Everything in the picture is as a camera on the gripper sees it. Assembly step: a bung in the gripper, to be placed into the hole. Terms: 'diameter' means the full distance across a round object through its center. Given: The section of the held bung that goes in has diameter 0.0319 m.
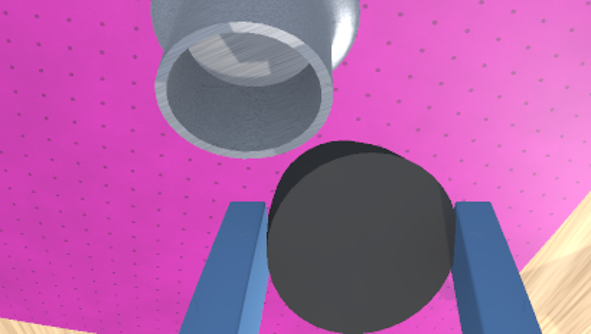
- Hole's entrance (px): (243, 97)
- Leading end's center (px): (340, 206)
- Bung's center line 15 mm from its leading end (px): (355, 232)
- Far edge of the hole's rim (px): (246, 151)
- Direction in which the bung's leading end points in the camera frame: [-0.22, -0.31, 0.92]
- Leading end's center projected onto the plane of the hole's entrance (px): (337, 151)
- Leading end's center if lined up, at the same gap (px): (236, 152)
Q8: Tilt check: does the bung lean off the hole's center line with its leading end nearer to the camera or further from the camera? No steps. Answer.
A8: Further
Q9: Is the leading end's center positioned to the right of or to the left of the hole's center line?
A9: Right
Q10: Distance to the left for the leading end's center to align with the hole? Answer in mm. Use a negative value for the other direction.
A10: +20.6
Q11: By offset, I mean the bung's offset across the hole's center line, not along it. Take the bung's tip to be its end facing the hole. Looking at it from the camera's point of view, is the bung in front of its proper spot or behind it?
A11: behind
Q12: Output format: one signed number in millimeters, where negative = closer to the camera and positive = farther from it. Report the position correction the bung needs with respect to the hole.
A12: -15.2
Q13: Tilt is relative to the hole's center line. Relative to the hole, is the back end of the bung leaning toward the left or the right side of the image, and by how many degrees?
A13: Toward the right side, 6.6 degrees
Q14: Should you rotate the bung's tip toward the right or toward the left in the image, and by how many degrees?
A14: Toward the right, 6.6°
